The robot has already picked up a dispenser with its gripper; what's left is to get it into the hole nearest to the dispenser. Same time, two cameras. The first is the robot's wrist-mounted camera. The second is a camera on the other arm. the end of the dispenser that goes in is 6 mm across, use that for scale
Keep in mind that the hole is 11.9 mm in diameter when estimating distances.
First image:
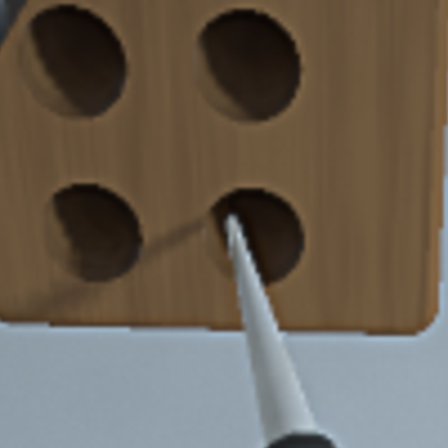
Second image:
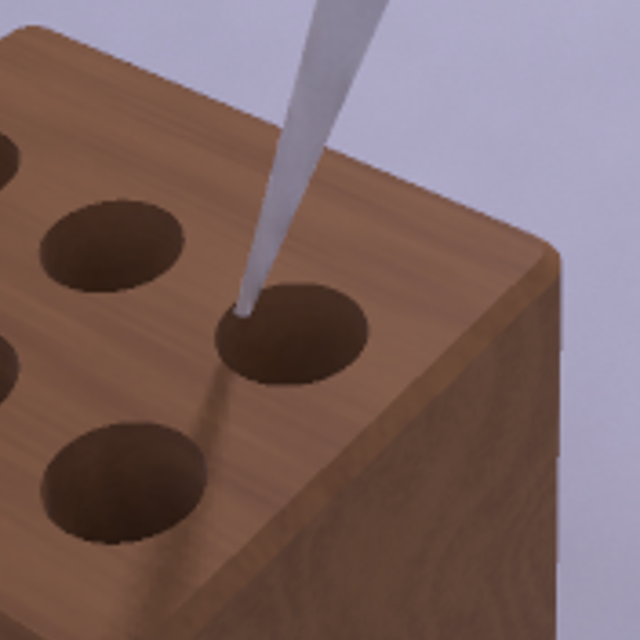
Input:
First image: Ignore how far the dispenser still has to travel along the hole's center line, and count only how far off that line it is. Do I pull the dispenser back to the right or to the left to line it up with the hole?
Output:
right

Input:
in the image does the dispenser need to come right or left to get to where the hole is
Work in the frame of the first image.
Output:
right

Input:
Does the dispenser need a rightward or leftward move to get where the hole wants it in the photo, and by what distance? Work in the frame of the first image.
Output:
Rightward, 3 mm

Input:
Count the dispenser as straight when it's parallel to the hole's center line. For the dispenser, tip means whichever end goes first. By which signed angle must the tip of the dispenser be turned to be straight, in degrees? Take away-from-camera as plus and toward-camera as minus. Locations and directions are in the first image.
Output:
+9°

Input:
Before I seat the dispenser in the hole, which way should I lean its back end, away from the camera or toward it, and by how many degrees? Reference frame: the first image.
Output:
Toward the camera, by 9 degrees.

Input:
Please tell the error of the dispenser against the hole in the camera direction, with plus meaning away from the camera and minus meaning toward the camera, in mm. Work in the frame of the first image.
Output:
-2 mm

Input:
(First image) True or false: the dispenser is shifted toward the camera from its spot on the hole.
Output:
True

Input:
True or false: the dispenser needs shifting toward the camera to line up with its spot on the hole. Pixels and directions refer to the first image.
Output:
False

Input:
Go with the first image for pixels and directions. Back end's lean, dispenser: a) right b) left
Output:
a

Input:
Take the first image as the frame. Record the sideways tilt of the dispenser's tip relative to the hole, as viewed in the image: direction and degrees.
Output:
Left, 18°
